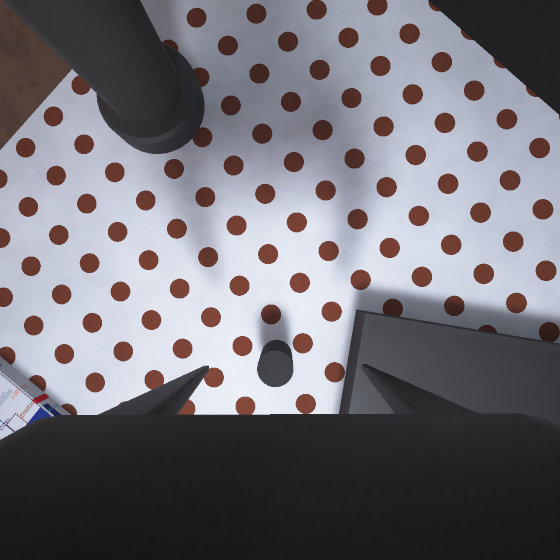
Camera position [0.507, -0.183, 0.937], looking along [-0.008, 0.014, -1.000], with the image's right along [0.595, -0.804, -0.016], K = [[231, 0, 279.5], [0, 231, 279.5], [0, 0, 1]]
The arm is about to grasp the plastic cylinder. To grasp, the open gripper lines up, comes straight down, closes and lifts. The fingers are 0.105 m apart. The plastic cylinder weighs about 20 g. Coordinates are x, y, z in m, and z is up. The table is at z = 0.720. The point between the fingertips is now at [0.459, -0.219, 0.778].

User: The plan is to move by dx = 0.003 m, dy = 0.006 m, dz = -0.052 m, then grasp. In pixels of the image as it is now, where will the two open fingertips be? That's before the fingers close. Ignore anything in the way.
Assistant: [223, 340] and [338, 339]

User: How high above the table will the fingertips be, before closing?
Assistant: 0.006 m

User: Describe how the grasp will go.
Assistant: A finger catches its edge, and pushes it aside.

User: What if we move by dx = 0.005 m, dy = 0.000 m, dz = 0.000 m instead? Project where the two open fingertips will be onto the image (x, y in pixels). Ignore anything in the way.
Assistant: [213, 362] and [365, 361]

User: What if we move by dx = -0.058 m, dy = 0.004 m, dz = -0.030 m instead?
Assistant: [174, 407] and [302, 406]

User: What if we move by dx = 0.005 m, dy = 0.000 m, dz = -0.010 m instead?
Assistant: [217, 357] and [361, 356]

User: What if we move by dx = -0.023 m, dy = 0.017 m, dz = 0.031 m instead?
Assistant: [142, 404] and [331, 403]
